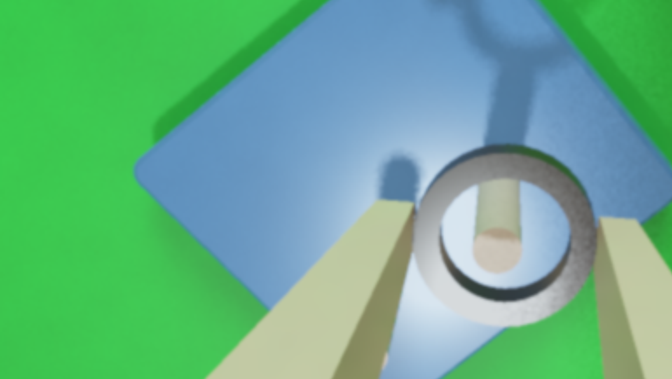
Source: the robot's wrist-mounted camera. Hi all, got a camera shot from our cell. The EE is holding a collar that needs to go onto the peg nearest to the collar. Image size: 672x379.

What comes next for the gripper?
Move the collar 9 mm away from the camera. Then guide it straight on.
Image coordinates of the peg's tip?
[497, 250]
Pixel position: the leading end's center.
[506, 228]
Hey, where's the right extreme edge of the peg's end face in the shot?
[522, 251]
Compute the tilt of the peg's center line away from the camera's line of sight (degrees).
21
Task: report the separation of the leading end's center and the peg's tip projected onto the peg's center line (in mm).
14
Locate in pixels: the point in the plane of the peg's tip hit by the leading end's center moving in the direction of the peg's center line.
[506, 198]
